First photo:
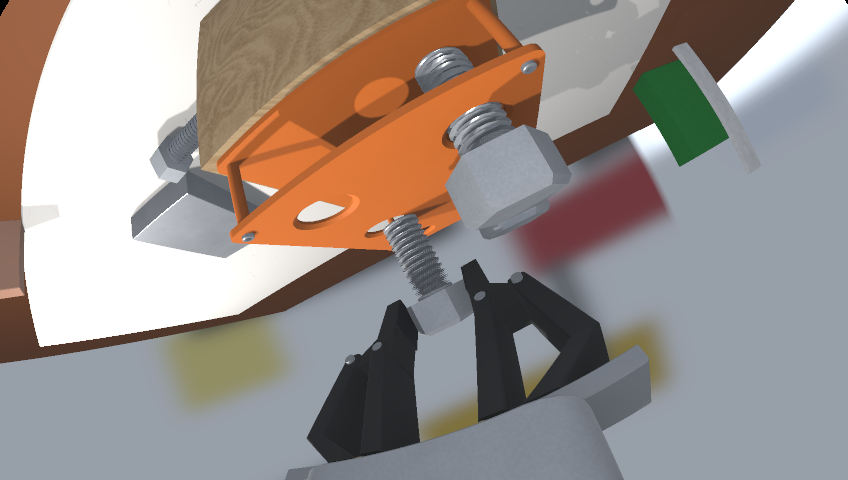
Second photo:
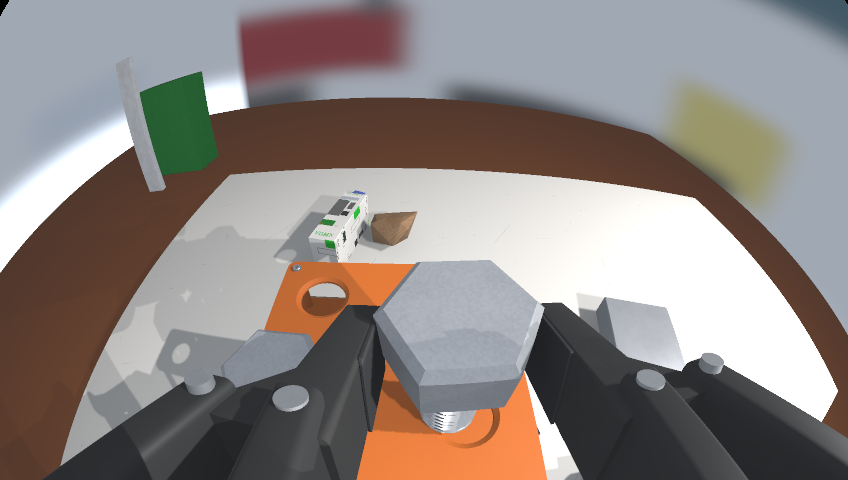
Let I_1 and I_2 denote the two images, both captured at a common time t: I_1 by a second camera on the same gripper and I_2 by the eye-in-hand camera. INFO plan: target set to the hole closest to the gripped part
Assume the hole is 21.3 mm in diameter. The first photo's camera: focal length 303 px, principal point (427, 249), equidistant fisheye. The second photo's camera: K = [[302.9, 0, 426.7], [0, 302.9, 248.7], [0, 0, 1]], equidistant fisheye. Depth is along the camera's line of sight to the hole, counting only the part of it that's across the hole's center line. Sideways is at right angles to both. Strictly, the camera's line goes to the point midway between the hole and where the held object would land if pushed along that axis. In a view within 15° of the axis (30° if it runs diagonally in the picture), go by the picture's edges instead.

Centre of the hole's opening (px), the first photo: (387, 226)
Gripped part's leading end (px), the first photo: (399, 223)
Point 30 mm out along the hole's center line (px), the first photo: (410, 280)
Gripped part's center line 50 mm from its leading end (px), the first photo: (444, 310)
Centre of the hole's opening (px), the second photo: (464, 414)
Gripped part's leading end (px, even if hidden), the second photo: (447, 408)
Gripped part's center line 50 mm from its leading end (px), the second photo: (459, 327)
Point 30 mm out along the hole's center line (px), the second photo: (482, 378)
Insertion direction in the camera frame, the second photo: [-0.05, 0.77, 0.64]
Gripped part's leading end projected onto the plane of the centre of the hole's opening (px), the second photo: (447, 408)
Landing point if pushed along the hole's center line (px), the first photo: (398, 222)

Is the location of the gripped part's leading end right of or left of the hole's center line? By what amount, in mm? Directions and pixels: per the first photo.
Right, 6.5 mm

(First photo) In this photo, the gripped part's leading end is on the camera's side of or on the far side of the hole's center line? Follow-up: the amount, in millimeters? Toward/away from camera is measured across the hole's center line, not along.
Far side, 0.6 mm

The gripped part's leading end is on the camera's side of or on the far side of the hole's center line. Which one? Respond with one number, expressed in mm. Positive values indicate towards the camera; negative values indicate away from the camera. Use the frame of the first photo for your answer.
-0.6

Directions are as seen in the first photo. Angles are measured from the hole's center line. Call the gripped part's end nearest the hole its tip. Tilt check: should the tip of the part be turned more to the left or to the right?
right

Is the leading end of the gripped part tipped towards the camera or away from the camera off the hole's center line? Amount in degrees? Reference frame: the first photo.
Away, 1 degree

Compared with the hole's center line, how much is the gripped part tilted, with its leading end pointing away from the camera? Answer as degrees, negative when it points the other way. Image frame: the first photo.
1

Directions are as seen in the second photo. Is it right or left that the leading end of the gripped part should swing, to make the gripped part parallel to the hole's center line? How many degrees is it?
Left, 3 degrees

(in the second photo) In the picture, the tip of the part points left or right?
right

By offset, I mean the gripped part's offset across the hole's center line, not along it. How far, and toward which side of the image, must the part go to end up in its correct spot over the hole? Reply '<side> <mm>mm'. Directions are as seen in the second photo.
right 6.6mm

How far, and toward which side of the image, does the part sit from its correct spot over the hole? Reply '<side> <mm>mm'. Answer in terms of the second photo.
left 6.6mm
